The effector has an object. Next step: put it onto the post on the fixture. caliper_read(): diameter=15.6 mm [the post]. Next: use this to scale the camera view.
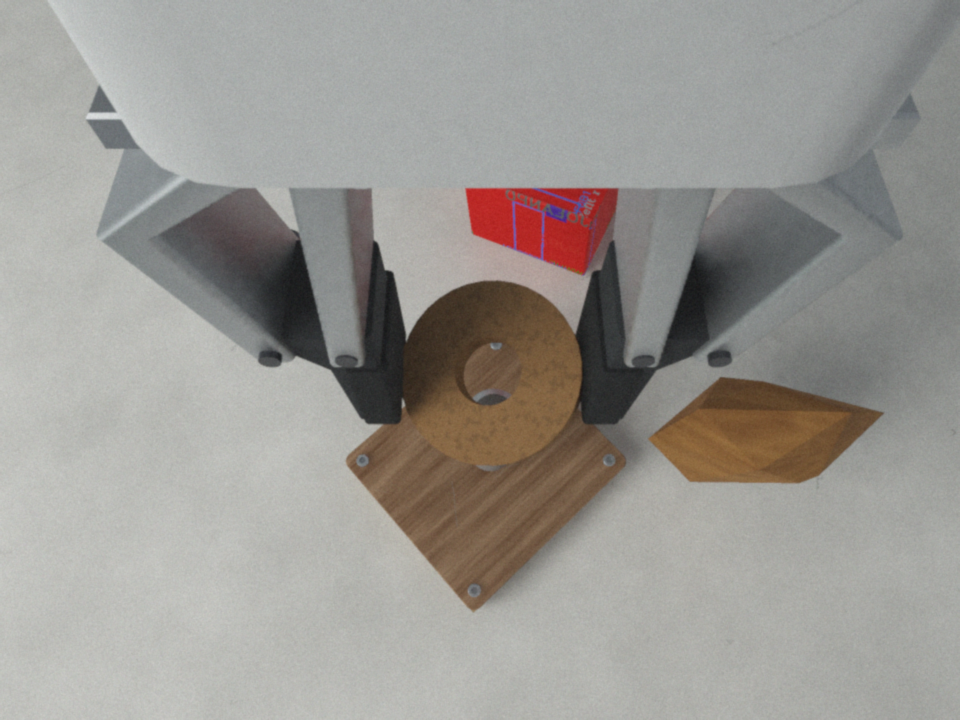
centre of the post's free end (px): (493, 414)
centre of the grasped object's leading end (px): (495, 375)
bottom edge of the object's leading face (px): (499, 464)
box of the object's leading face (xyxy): [411, 288, 583, 464]
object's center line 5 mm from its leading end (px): (491, 373)
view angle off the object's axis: 14°
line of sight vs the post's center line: 13°
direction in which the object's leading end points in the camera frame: [0.24, 0.13, 0.96]

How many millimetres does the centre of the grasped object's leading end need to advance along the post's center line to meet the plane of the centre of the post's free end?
Hard to tell when looking along the axis: roughly 9 to 28 mm. A look from the side would help.
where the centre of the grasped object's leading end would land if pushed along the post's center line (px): (494, 388)

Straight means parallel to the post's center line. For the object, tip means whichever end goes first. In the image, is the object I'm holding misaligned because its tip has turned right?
Yes

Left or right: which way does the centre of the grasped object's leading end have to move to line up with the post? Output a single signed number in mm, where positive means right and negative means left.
0

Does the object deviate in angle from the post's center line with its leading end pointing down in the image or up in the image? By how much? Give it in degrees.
up, 10°

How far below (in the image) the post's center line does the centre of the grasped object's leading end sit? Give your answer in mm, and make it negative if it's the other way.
-7

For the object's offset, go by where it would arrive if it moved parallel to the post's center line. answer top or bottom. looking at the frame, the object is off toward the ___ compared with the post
top
